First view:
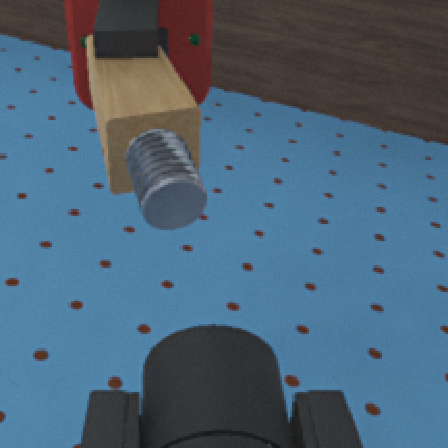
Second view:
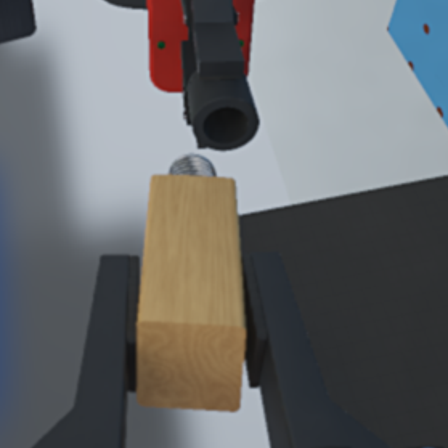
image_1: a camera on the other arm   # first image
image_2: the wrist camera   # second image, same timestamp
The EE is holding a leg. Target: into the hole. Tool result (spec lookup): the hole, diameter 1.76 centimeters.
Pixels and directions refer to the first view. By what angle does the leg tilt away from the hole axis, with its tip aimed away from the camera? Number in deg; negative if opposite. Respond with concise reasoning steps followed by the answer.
Tip at (175, 206)
50 mm back along its center line: (131, 91)
If it were straight, that would be at (172, 101)
The difference has a component of 15.1 px towards the camera
At about 3.05 px/mm, that's 15.1 / 3.05 = 5.0 mm
Its rear end leans asin(5.0 / 50) = 6° that way, so its tip points away from the camera
So: 6
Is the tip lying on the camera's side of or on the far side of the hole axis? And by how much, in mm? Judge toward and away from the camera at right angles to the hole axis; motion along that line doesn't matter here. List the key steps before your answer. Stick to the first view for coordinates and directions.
The first view: tip at (175, 206), hole at (210, 371)
The second view: tip at (192, 174), hole at (225, 125)
Let g be the gap along the axis, d the offset away from the first view's camera, and s the offset to the right in the first view
s ≈ -5.5 mm
In the first view it looks 34.6 mm out along the axis: 0.77 g - 0.63 d - 0.02 s = 34.6
In the second view it looks -13.7 mm across the axis (right is positive): 0.96 d - 0.27 s = -13.7
Solving: g = 31.9 mm, d = -15.8 mm
So: 15.8 mm to the camera's side
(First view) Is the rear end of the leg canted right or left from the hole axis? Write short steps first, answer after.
Tip at (175, 206)
50 mm back along its center line: (131, 91)
If it were straight, that would be at (172, 101)
The difference has a component of 40.0 px left
At about 3.44 px/mm, that's 40.0 / 3.44 = 11.6 mm
Its rear end leans asin(11.6 / 50) = 13° that way, so its tip points right
So: Left
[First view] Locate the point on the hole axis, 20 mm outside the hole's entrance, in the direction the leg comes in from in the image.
(204, 295)
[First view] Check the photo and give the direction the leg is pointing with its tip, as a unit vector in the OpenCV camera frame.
[0.24, 0.52, -0.82]
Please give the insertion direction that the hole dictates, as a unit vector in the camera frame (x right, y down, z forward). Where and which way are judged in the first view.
[0.00, 0.47, -0.89]
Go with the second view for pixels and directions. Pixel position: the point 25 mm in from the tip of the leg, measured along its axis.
(191, 223)
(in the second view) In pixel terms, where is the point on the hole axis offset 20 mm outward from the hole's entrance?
(233, 162)
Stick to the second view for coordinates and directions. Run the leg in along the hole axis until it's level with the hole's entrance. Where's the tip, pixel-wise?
(185, 113)
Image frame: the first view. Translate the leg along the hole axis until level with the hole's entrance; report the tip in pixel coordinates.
(178, 313)
